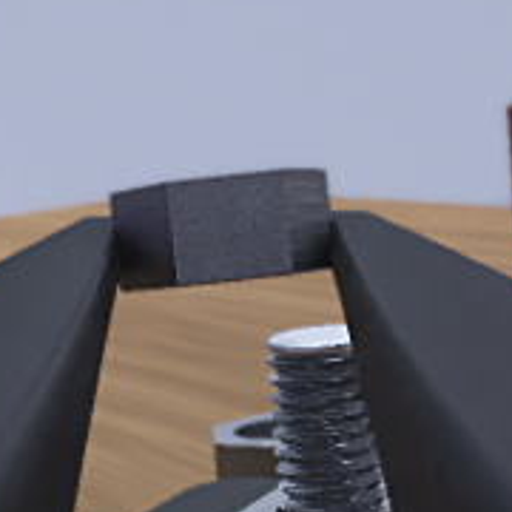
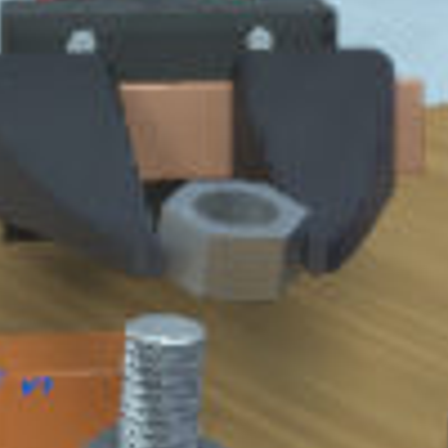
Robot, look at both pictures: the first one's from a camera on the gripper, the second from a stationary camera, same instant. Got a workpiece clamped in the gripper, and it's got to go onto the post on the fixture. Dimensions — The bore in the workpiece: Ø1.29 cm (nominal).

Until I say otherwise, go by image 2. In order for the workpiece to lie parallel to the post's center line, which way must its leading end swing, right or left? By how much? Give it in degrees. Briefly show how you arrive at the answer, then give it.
Leading end at (228, 272)
10 mm back along its center line: (236, 209)
If it were straight, that would be at (234, 206)
The difference has a component of 2.1 px right
At about 6.81 px/mm, that's 2.1 / 6.81 = 0.3 mm
Its rear end leans asin(0.3 / 10) = 2° that way, so its leading end points left
Answer: Right, 2°

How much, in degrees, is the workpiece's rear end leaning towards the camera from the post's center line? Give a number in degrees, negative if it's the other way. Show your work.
If it were straight, the workpiece would be seen about 73° from end-on
It's seen about 65° from end-on
Its rear end leans 73 - 65 = 8° closer to the camera, so its leading end points farther from the camera
Answer: 8

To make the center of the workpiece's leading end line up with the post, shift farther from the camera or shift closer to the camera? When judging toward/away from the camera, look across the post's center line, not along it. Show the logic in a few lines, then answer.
Image 2: leading end at (228, 272), post at (166, 327)
Image 1: leading end at (228, 281), post at (321, 336)
Let g be the gap along the axis, d the offset away from image 2's camera, and s the offset to the right in image 2
s ≈ 8.4 mm
In image 2 it looks 8.5 mm out along the axis: 0.95 g + 0.31 d = 8.5
In image 1 it looks 6.3 mm out along the axis: 0.98 g - 0.19 d + 0.01 s = 6.3
Solving: g = 7.3 mm, d = 5.0 mm
Answer: Closer

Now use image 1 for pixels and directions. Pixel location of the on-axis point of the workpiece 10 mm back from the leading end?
(217, 182)

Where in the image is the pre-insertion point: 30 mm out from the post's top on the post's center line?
(294, 46)

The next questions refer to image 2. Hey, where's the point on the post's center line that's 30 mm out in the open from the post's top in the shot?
(182, 126)

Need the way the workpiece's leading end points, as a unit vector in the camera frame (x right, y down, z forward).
[-0.11, 0.96, 0.24]

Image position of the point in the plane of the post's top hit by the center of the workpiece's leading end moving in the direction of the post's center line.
(224, 320)

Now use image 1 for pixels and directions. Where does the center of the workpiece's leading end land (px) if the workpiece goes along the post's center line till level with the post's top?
(235, 351)
